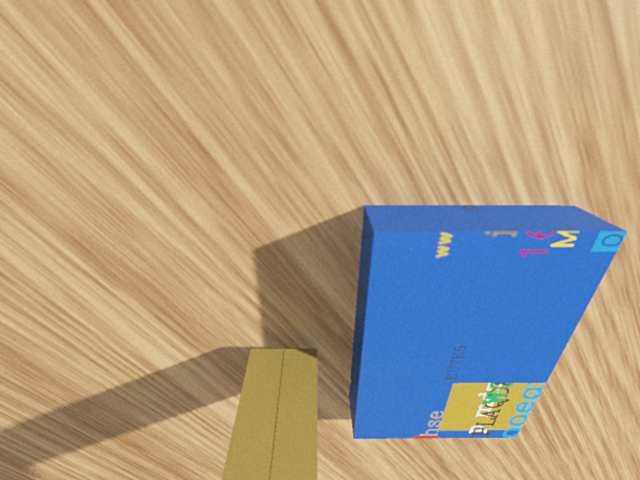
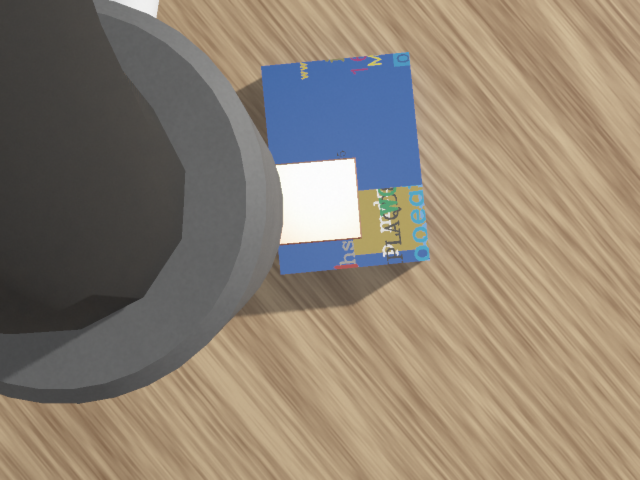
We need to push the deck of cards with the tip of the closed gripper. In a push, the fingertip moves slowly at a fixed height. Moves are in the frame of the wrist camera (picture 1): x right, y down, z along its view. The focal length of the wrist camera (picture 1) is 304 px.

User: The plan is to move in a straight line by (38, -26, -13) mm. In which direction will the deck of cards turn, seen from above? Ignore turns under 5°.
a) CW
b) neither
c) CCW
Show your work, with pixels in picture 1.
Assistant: The push goes from (285, 362) to (401, 298).
In picture 1, it goes mostly right.
The center of mass is at (450, 336). Projected to the push's height, it's at (445, 327).
The push's line passes above the center of mass.
Pushing right, above the center of mass, turns it clockwise.
Answer: a
